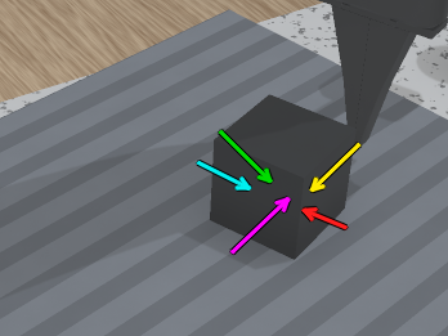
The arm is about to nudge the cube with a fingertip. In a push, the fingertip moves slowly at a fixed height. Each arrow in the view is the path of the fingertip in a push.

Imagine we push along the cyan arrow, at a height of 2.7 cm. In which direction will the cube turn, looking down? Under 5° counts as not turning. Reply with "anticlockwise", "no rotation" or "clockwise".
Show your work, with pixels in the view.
The push goes from [198, 162] to [248, 187].
In the view, it goes mostly right.
The center of mass is at [281, 175]. Projected to the push's height, it's at [281, 182].
The push's line passes below the center of mass.
Pushing right, below the center of mass, turns it counterclockwise.
Answer: anticlockwise
